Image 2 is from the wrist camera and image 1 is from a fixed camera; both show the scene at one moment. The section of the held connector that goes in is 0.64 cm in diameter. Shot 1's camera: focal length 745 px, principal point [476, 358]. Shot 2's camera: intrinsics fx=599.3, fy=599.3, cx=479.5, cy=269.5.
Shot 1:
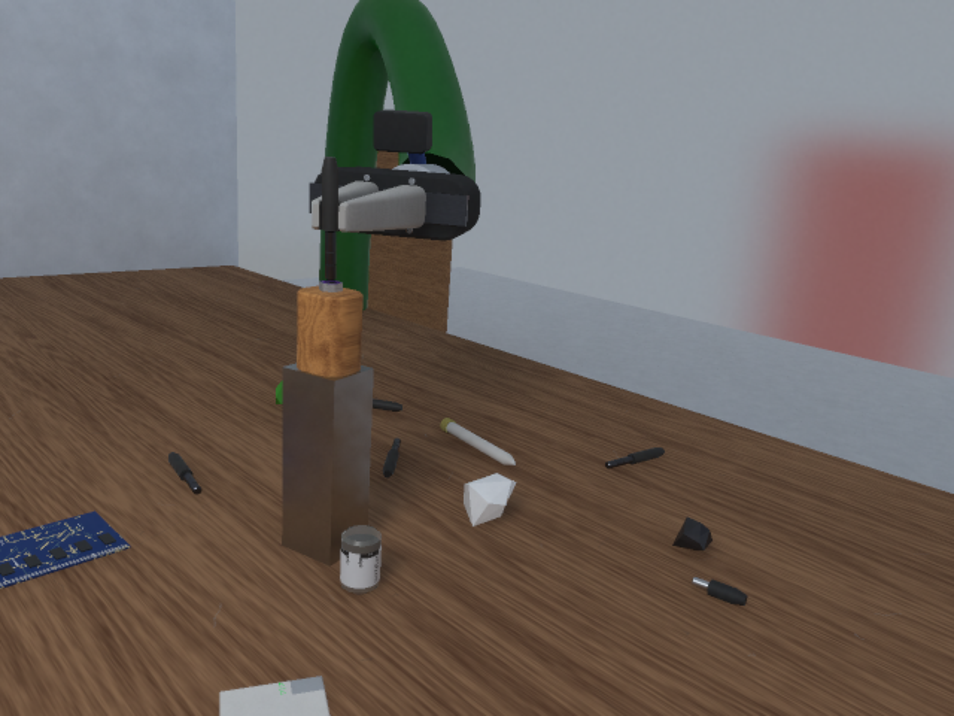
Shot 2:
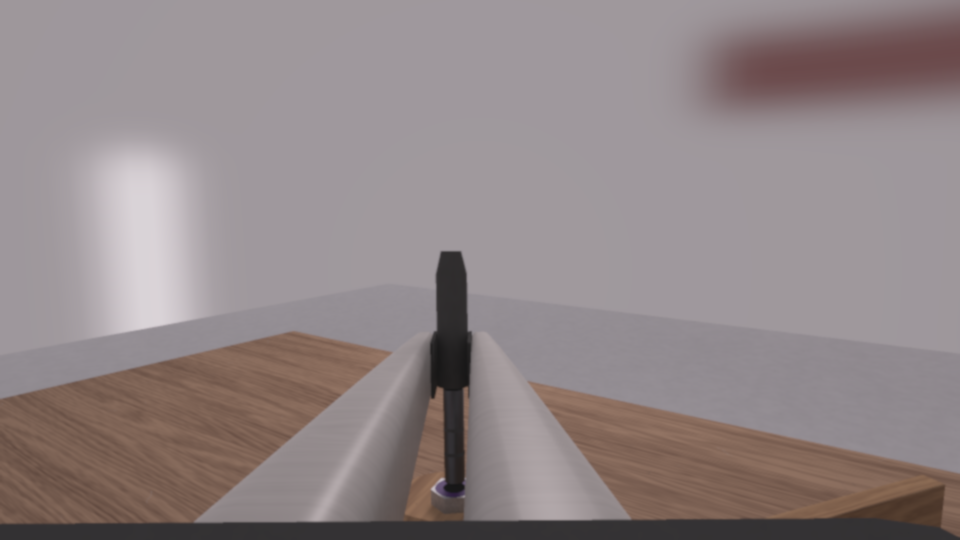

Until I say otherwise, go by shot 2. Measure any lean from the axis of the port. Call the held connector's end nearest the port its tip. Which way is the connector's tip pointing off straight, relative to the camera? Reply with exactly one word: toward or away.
toward
